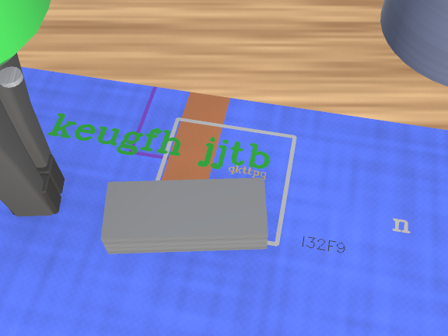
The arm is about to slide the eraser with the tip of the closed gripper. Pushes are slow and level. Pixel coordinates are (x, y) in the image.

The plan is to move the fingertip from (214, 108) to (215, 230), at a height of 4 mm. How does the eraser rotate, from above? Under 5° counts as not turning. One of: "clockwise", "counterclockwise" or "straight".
clockwise
